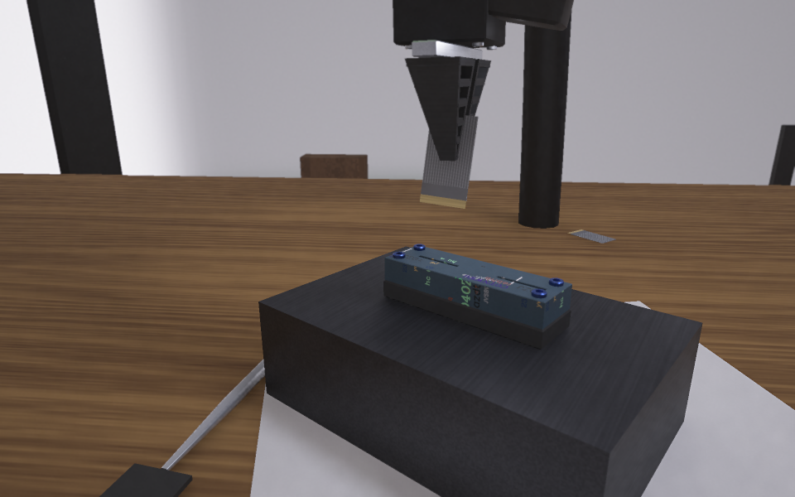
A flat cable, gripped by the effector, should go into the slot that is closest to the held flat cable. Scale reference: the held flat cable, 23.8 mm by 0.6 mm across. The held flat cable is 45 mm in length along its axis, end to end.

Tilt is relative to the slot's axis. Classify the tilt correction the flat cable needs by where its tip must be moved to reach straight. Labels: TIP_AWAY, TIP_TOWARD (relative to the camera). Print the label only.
TIP_AWAY
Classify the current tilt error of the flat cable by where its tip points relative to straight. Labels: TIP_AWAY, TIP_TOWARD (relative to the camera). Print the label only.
TIP_TOWARD
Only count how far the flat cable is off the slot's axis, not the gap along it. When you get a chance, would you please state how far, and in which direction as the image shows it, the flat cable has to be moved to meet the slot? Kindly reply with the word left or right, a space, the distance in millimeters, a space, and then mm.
left 1.6 mm
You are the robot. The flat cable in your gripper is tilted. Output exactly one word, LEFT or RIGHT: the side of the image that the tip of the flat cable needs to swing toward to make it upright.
RIGHT
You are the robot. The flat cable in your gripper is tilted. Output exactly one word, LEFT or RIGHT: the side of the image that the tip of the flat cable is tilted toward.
LEFT
